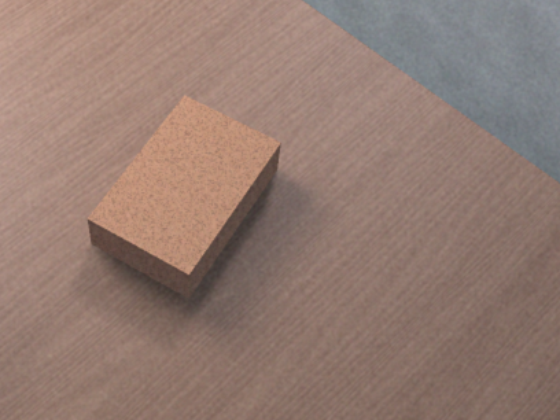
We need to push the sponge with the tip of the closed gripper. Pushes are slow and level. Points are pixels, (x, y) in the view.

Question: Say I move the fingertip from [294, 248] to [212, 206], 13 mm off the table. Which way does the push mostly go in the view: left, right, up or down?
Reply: left

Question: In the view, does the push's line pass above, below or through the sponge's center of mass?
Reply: Through it

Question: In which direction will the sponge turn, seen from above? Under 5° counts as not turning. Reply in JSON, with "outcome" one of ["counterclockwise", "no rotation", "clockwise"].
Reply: {"outcome": "no rotation"}
